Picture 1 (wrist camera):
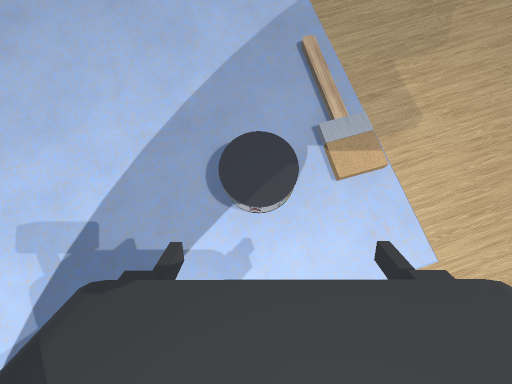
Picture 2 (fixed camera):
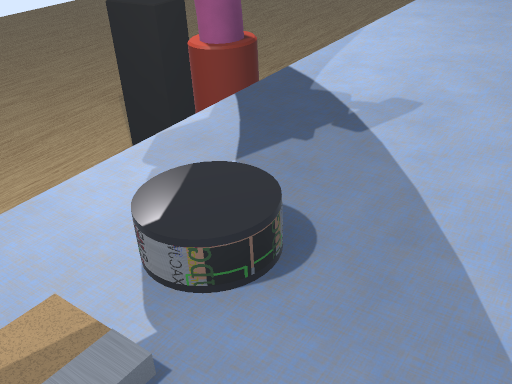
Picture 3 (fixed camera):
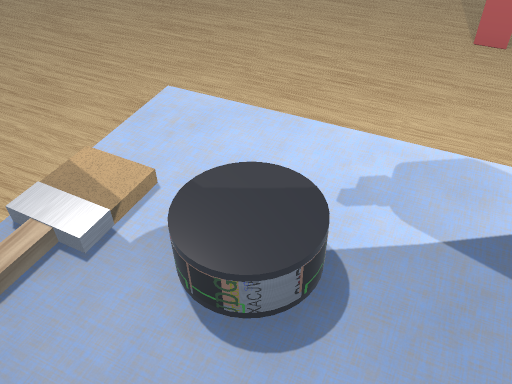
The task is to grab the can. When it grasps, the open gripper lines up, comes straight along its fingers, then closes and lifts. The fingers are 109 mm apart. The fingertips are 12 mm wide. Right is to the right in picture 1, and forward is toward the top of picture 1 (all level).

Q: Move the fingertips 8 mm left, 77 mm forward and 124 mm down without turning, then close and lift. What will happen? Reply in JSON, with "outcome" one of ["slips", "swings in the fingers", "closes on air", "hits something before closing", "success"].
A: {"outcome": "success"}

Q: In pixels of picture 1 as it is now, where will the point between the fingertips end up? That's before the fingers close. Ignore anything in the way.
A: (262, 185)
